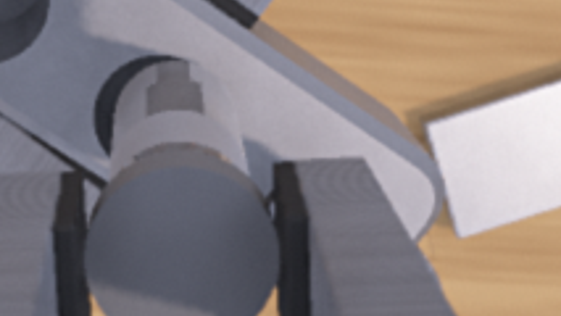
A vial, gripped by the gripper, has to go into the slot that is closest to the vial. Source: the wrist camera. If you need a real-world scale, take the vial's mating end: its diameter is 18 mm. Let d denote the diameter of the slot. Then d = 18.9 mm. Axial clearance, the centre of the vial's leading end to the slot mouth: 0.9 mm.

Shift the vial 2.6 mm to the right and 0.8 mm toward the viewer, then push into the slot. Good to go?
No. That move goes the wrong way. Swing the vial's tail end 5° to the right and 3° away from the viewer, pivoting on its leading end. Move the vial 2.6 mm to the left and 0.8 mm toward the viewer. Then guide it straight in.
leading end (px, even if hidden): (175, 117)
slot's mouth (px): (156, 115)
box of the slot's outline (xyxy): [93, 54, 219, 175]
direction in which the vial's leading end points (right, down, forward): [0.00, -0.19, 0.98]
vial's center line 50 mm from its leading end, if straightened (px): (222, 262)
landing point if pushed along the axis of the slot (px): (175, 115)
